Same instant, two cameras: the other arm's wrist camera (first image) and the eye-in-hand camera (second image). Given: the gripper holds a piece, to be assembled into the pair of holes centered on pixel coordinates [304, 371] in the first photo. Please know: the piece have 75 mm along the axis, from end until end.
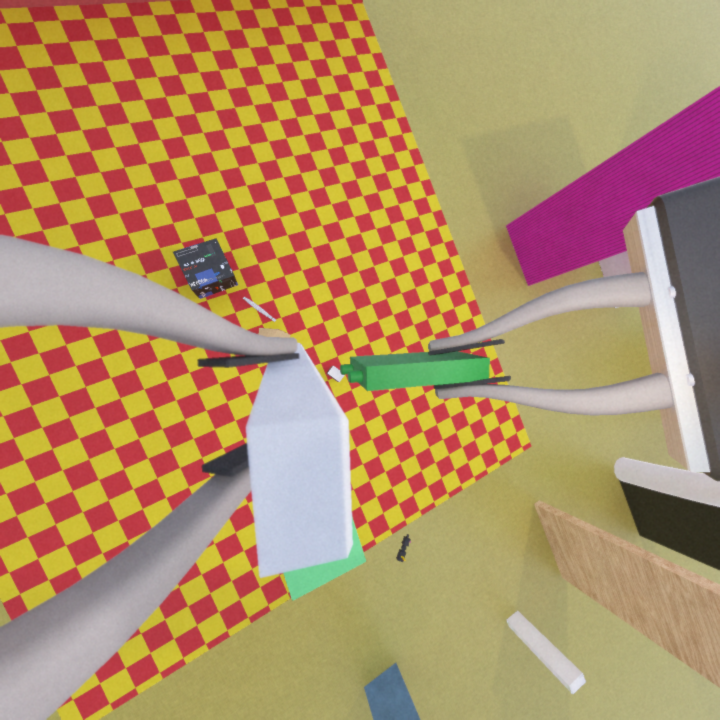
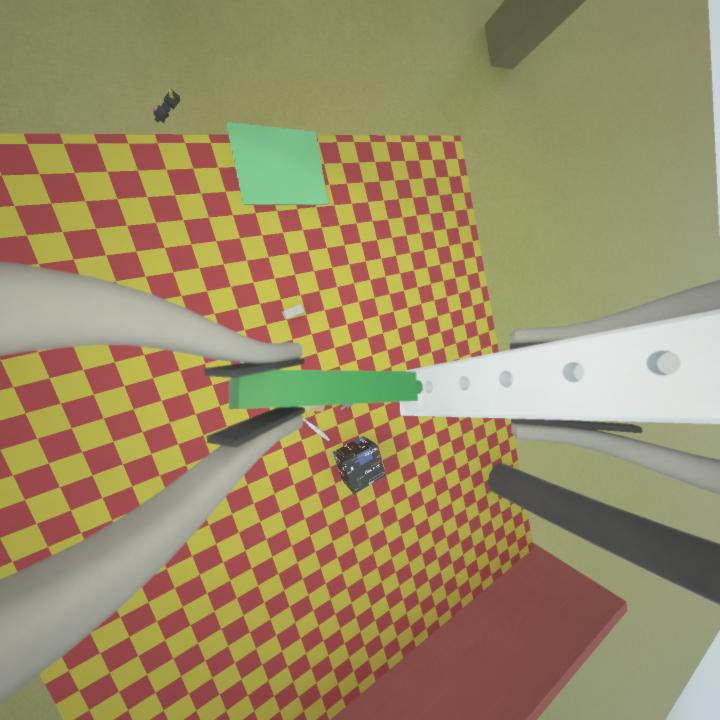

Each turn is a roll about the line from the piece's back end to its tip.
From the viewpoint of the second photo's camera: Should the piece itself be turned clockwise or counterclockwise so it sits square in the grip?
Clockwise
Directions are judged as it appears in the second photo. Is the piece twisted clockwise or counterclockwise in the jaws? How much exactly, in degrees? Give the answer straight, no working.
Counterclockwise, 14 deg
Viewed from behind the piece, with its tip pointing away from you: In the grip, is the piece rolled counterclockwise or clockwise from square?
Counterclockwise
